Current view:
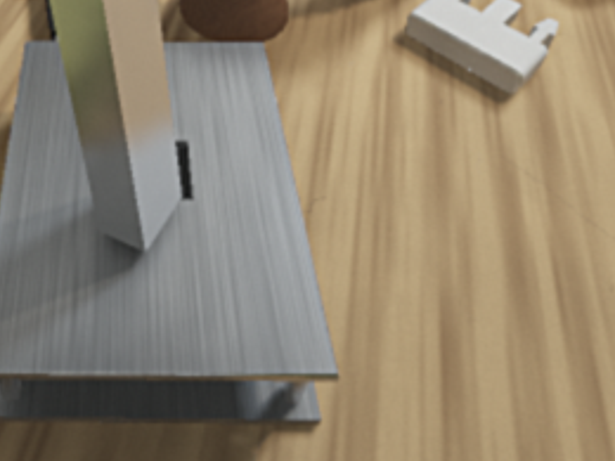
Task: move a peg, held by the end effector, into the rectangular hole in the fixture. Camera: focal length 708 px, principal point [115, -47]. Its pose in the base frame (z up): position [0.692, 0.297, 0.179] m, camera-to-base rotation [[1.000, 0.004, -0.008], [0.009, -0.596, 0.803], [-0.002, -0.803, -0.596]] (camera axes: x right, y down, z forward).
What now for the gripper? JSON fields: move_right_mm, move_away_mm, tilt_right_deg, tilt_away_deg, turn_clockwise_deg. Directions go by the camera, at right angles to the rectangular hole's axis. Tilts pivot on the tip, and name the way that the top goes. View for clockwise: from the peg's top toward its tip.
{"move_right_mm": 5.3, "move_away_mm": 15.1, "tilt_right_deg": 8, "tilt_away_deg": -6, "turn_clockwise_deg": -32}
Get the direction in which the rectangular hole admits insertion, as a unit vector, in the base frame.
[0.00, 0.00, -1.00]
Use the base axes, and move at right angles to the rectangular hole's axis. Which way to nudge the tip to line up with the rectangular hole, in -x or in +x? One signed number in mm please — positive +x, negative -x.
6.5
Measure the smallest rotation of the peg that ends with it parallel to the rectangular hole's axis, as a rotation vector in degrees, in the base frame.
[7, 8, 0]
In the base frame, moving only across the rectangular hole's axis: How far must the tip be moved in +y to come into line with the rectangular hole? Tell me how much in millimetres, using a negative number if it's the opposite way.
14.7
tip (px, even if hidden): [141, 215]
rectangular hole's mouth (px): [164, 168]
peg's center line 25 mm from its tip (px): [128, 139]
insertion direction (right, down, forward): [0.00, 0.80, 0.60]
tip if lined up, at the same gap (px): [165, 164]
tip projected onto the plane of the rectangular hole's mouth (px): [141, 219]
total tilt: 10°
